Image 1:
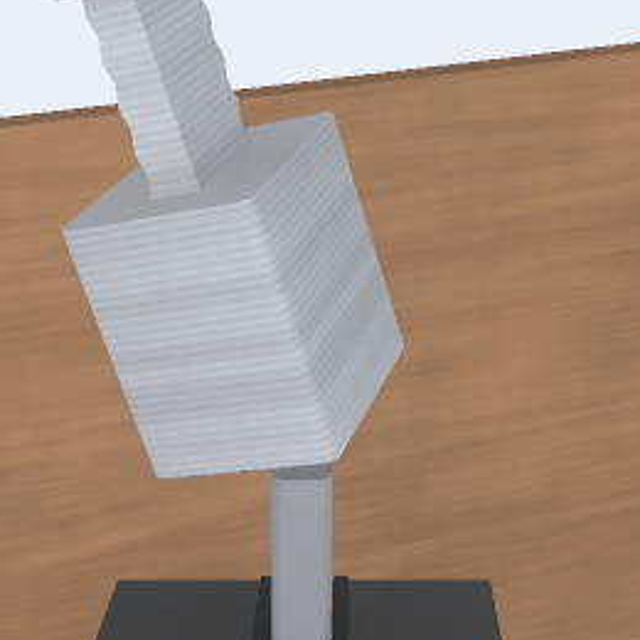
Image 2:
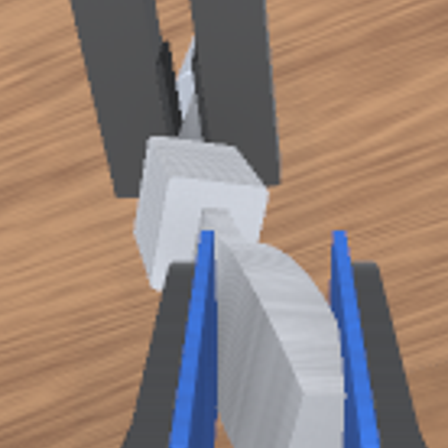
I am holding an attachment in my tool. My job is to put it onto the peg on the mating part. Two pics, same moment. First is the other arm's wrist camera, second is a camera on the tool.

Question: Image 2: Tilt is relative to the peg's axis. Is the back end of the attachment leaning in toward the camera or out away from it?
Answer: toward
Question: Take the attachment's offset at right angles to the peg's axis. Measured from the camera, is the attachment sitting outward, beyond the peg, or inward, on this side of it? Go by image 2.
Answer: Inward
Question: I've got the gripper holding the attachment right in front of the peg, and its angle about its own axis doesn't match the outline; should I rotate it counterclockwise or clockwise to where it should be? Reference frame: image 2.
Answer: Rotate it 21° counterclockwise.
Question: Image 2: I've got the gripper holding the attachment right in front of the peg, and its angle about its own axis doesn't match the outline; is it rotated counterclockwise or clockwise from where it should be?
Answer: It's rotated 21° clockwise from where it should be.
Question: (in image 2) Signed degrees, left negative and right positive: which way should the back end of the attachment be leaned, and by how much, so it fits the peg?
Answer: -15°
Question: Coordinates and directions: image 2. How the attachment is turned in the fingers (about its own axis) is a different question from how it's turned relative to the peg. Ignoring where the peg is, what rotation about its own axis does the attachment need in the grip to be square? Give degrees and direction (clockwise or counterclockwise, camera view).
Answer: 13° counterclockwise
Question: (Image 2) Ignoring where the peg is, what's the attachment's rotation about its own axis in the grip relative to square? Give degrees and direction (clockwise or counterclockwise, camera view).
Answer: 13° clockwise
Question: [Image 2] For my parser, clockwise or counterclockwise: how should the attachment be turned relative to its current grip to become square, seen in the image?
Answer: counterclockwise
